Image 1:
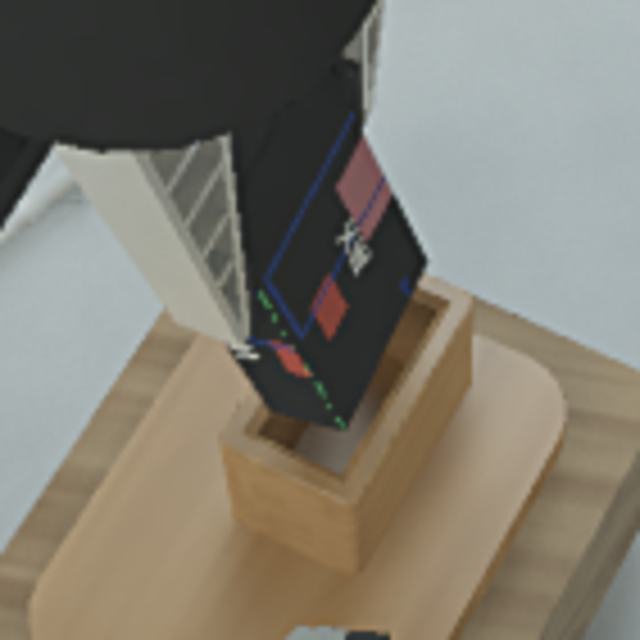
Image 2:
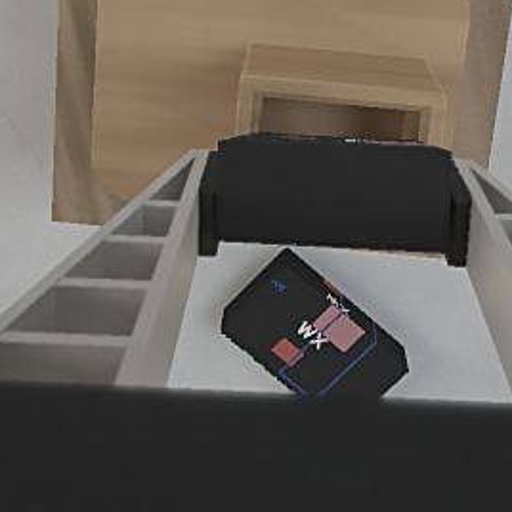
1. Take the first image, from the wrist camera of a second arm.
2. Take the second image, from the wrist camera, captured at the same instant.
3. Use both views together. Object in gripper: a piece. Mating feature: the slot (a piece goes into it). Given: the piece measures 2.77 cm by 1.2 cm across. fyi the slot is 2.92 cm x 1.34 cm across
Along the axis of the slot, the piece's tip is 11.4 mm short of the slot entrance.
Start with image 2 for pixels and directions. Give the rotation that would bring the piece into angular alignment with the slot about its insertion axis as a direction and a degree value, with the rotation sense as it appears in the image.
clockwise 3 deg

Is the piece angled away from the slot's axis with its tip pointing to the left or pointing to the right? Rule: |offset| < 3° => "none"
none

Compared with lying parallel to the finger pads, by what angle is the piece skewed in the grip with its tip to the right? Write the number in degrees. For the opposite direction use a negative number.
2

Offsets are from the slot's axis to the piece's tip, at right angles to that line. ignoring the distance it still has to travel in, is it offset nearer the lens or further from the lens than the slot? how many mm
further from the lens, 1.3 mm

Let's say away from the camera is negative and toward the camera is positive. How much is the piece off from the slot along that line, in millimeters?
-1.3 mm

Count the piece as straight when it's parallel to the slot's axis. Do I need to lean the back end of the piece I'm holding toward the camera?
No.

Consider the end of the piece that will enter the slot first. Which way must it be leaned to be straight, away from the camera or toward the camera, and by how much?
Toward the camera, 17°
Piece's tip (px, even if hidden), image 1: x=352, y=339
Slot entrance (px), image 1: x=348, y=367
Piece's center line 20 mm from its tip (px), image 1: x=303, y=257
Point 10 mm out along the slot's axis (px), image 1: x=346, y=332
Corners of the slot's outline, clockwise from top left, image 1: x=356, y=268, x=438, y=306, x=341, y=470, x=255, y=429
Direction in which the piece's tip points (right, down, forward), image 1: [0.27, 0.52, 0.81]
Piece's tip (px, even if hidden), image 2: x=332, y=171
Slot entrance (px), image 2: x=337, y=141
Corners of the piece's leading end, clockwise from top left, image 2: x=256, y=137, x=410, y=144, x=408, y=206, x=254, y=198
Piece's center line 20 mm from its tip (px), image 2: x=332, y=180
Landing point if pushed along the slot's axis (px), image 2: x=330, y=149
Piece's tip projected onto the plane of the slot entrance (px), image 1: x=354, y=378

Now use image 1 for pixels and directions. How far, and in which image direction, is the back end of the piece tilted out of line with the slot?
16° to the left

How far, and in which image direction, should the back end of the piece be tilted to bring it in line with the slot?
16° to the right
